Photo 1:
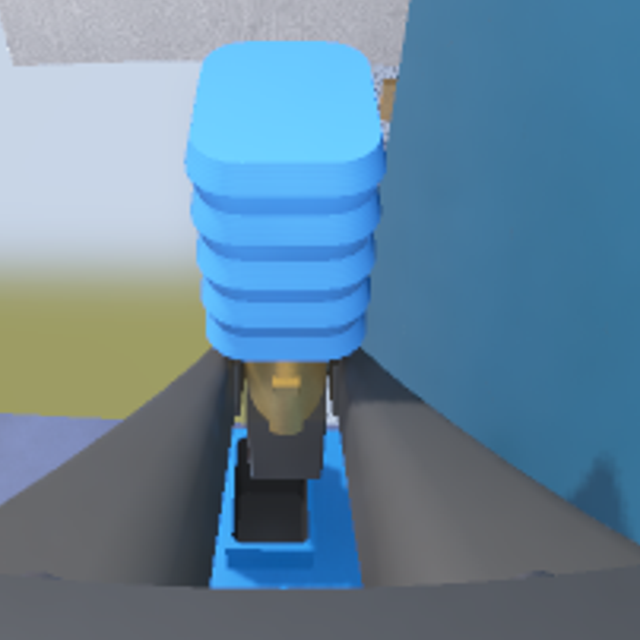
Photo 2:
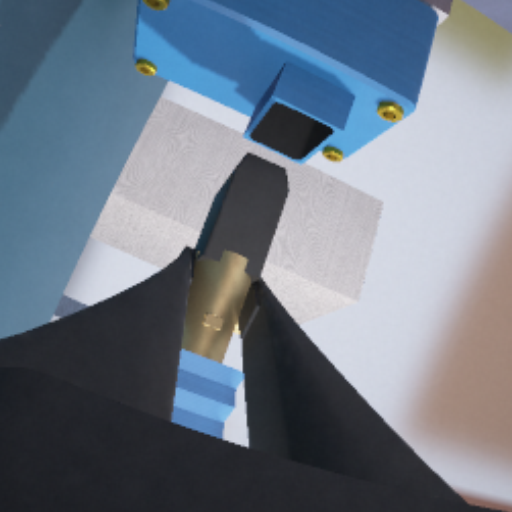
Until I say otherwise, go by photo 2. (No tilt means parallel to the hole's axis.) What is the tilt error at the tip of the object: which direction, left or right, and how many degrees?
Left, 2°
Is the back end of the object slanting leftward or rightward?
It slants rightward.
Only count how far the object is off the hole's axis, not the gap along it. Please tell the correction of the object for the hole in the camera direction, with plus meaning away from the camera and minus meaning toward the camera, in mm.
-5.2 mm
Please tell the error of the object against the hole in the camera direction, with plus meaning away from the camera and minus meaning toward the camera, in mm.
+5.2 mm
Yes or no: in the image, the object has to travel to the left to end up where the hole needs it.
No
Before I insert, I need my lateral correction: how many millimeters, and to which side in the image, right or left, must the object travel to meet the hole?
4.0 mm, right
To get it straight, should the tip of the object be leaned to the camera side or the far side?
Lean it 5° to the camera side.
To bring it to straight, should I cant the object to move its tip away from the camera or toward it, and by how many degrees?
Tip toward the camera, 5°
